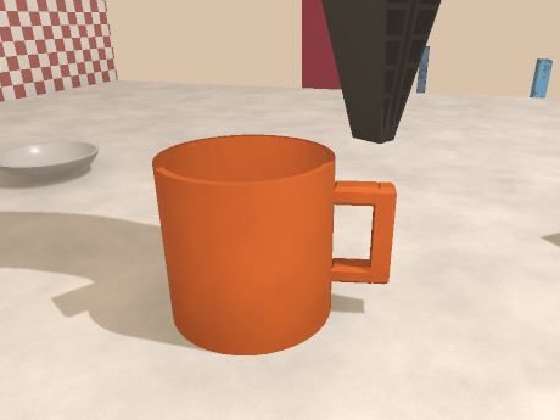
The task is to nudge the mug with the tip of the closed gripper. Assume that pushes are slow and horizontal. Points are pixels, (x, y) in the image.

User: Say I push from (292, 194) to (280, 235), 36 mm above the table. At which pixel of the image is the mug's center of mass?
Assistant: (262, 247)

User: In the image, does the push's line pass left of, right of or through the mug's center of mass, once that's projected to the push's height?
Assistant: Right of it

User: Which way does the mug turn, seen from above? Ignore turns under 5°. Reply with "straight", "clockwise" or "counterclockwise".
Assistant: clockwise
